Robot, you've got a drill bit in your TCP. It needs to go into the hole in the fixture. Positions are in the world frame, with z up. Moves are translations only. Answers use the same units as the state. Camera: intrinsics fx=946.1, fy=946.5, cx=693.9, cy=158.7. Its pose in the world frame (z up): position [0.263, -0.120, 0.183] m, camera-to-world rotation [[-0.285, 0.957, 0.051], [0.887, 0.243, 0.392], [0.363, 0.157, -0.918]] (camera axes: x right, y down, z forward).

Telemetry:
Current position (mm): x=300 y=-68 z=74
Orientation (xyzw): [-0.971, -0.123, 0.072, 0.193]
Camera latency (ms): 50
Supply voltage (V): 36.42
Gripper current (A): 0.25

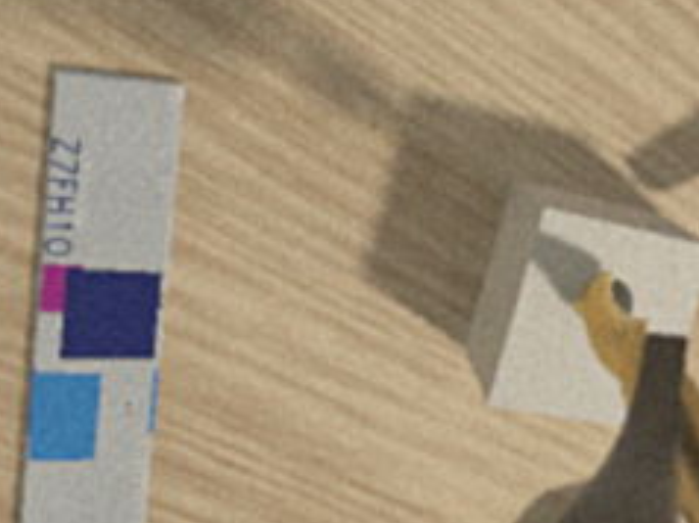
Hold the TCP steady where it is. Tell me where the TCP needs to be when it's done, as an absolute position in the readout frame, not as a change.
x=300 y=-68 z=74
